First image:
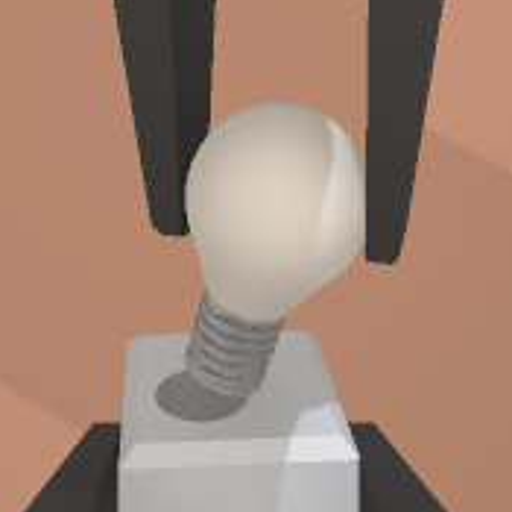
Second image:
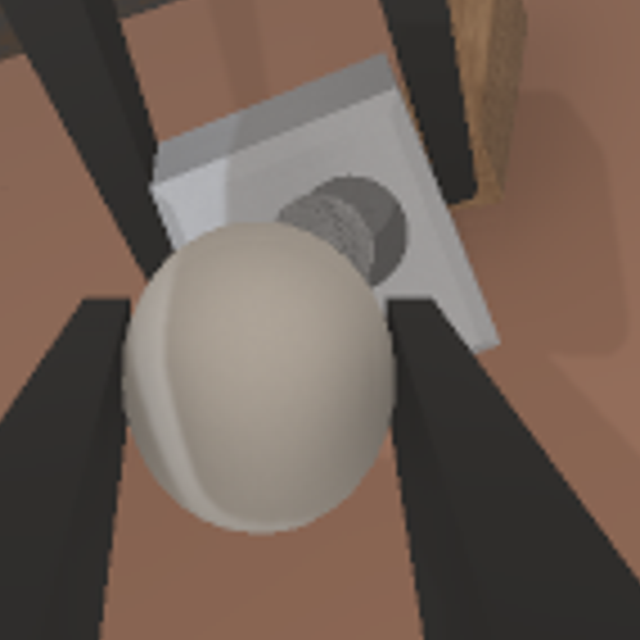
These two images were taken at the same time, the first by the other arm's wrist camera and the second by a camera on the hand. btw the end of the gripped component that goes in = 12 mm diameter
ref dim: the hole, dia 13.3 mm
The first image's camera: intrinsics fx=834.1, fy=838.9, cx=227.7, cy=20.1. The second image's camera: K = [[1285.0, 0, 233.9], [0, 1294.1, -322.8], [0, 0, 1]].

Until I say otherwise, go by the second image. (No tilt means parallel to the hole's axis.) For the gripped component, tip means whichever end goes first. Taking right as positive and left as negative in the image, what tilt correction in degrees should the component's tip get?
-16.1°
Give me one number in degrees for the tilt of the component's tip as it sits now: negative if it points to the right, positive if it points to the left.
-16.1°
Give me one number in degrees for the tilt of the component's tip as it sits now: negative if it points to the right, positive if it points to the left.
-16.1°
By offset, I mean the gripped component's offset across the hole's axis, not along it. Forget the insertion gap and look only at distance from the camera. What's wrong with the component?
Too close to the camera.
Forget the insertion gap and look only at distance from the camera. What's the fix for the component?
Move it away from the camera.
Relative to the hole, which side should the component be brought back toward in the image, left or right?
Right
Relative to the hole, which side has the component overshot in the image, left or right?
Left
